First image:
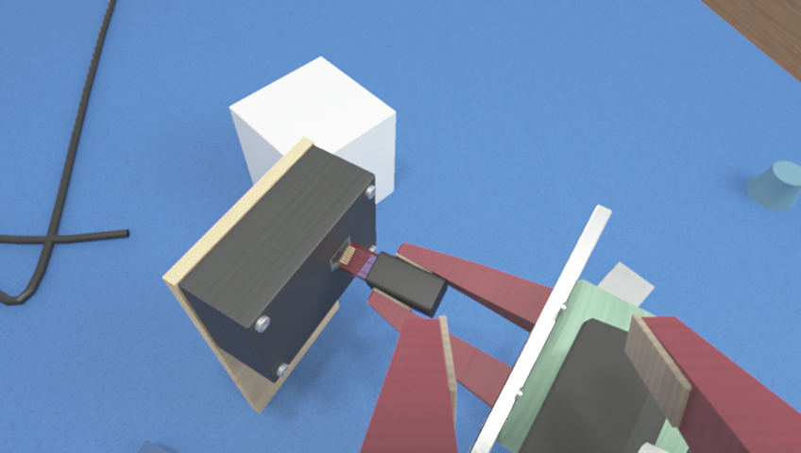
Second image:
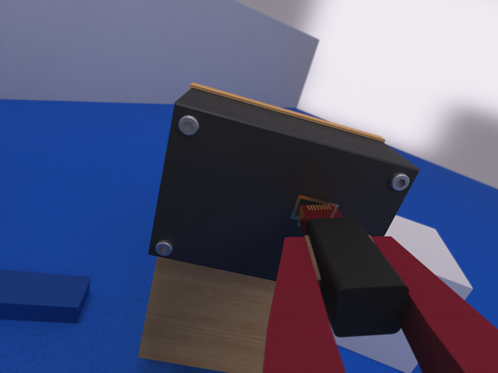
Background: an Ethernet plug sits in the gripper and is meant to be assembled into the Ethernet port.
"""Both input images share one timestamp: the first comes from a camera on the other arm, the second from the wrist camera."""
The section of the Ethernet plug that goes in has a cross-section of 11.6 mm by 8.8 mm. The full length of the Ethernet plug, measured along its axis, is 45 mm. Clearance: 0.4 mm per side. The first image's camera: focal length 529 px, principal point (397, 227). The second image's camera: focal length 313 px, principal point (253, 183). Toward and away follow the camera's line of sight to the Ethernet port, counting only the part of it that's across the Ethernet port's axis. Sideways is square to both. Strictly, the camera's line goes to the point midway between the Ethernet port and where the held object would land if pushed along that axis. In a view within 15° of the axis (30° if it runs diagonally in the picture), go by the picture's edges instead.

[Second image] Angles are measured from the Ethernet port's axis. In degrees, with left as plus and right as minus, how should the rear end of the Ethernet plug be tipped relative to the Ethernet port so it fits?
+4°
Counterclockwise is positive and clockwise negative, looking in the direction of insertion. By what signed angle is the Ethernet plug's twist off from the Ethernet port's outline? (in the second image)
+16°
